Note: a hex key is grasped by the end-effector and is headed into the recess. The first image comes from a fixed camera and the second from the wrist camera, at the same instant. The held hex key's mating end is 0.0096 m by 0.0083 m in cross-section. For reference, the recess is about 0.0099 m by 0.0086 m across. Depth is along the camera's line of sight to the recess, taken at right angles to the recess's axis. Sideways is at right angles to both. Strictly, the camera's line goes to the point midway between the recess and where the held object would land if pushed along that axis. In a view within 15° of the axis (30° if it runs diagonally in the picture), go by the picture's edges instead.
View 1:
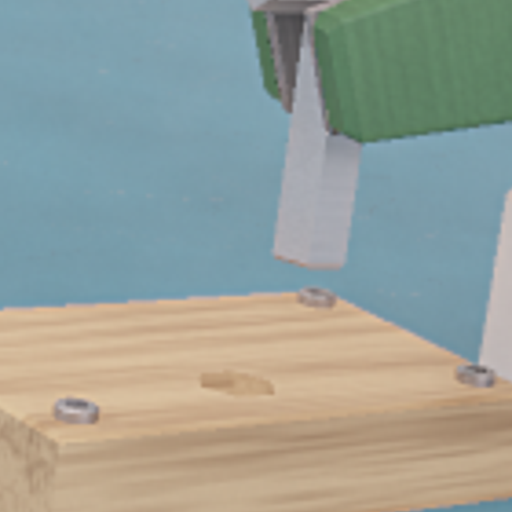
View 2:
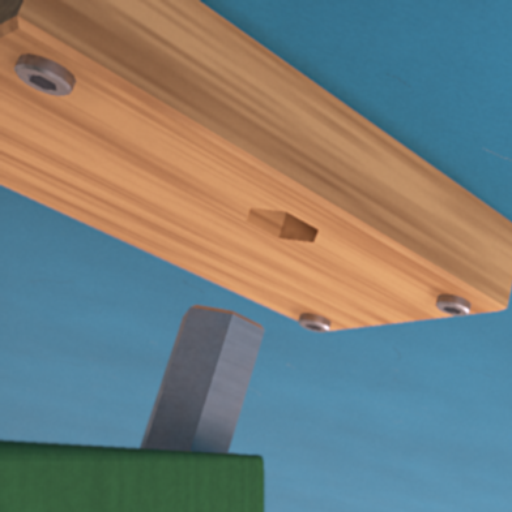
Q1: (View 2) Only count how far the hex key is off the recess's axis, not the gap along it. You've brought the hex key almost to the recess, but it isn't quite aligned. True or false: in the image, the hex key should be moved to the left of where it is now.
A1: False
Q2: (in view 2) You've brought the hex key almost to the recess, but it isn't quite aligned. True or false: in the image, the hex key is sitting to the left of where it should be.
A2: True
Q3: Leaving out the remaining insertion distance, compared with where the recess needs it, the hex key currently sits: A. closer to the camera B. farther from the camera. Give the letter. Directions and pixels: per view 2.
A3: A
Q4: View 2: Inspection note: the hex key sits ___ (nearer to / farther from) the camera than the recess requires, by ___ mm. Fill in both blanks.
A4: Nearer to, 5.6 mm
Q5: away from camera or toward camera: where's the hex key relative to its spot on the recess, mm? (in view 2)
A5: toward camera, 5.6 mm
